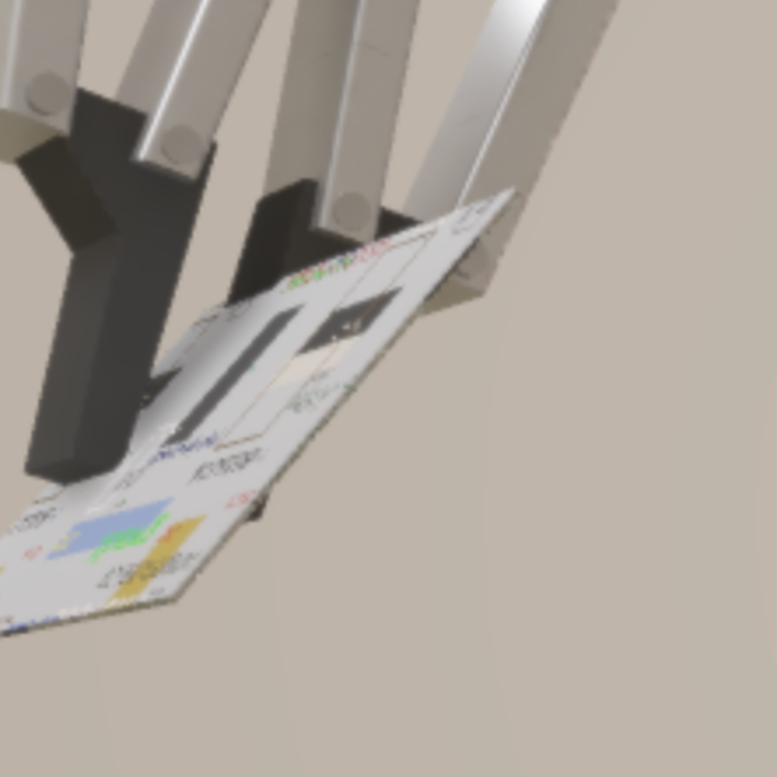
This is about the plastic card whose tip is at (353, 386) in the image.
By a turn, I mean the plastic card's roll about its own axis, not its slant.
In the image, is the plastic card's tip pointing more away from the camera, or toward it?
Toward

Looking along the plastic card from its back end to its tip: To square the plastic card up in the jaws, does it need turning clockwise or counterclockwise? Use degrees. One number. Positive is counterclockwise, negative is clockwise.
-24
